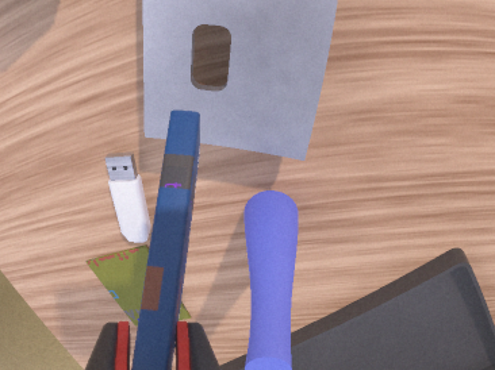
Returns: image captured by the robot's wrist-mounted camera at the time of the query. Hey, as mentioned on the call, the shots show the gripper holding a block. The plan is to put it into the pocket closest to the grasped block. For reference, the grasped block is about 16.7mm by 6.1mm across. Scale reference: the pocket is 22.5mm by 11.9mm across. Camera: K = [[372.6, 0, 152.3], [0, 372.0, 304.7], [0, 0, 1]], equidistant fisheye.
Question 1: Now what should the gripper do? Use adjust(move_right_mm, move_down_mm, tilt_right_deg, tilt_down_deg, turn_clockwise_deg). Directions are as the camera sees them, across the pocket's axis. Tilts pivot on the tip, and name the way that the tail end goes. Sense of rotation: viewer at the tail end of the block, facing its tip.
adjust(0.6, -8.7, -3, -33, 0)
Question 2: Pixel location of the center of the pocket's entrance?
(210, 58)
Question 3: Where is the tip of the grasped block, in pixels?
(186, 130)
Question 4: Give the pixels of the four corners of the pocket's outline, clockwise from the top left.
(192, 23), (232, 27), (226, 92), (189, 88)
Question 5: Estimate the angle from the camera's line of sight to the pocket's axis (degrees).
13
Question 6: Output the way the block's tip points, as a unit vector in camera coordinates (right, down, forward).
[0.14, -0.98, 0.12]
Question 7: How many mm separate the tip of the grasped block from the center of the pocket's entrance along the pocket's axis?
Can't tell exactly from nearly end-on: roughly 37 to 50 mm. A look from the side would help.
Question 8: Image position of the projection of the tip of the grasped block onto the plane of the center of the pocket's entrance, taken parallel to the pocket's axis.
(206, 83)
